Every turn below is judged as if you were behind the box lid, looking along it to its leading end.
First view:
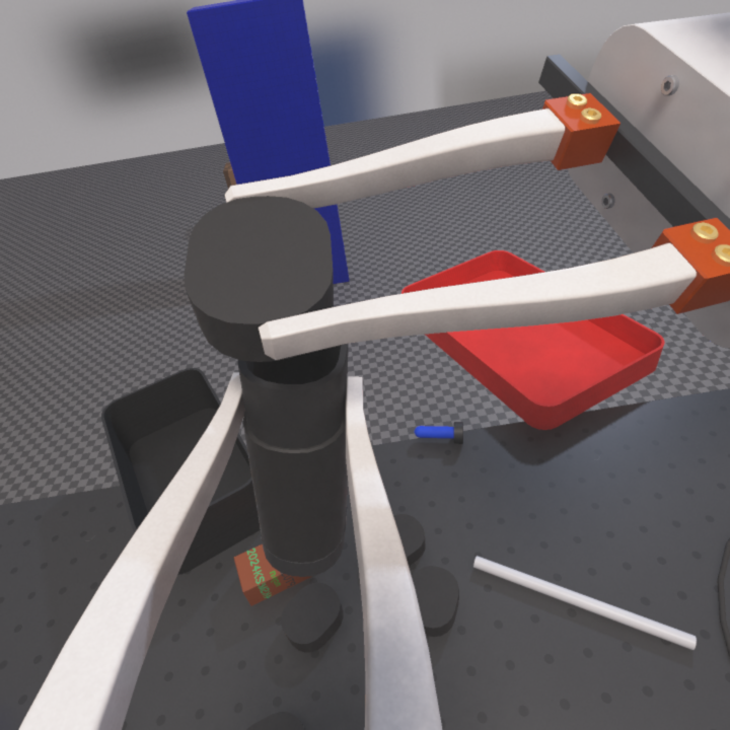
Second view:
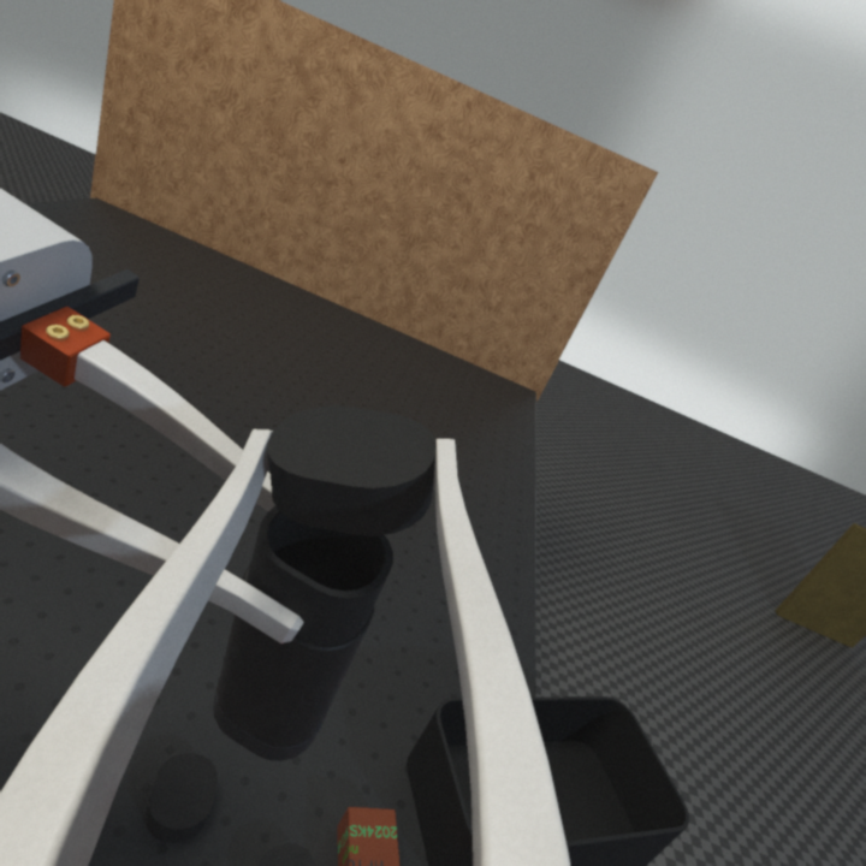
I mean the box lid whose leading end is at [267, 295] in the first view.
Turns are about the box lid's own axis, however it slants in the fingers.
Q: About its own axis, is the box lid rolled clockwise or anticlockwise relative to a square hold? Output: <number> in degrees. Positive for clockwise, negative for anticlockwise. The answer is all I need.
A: 13
